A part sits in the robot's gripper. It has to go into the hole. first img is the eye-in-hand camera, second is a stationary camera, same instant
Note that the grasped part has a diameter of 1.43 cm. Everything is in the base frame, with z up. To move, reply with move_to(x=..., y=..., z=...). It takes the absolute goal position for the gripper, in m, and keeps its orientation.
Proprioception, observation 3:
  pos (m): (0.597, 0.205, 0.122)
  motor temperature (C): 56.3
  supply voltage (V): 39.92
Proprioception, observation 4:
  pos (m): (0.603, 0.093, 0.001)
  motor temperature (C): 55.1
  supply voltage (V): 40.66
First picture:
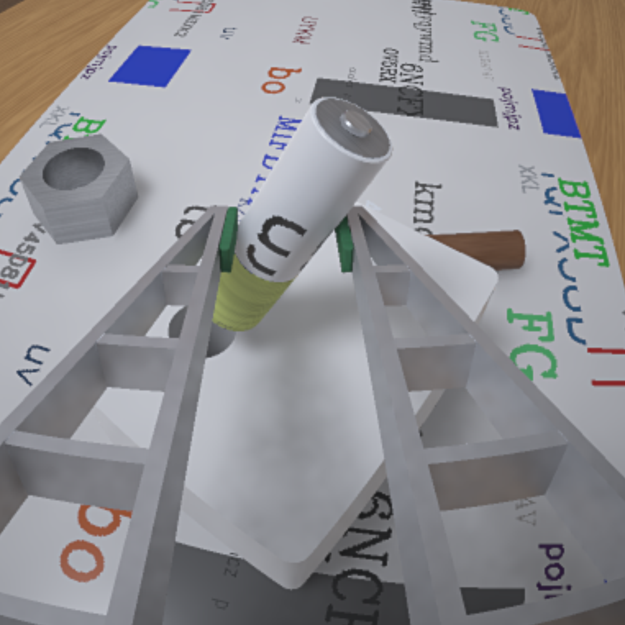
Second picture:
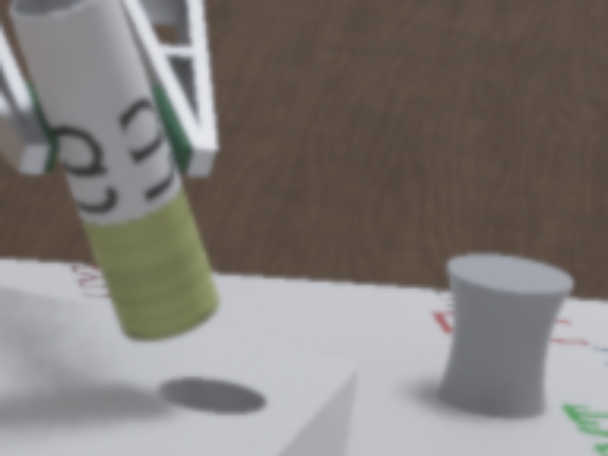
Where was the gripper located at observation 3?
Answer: (0.597, 0.205, 0.122)
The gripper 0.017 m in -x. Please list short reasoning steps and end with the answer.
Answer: Now at (0.603, 0.093, 0.001)
Move by (-0.017, 0.000, 0.000)
x: 0.603 - 0.017 = 0.586
y: 0.093 + 0.000 = 0.093
z: 0.001 + 0.000 = 0.001
Answer: move_to(x=0.586, y=0.093, z=0.001)
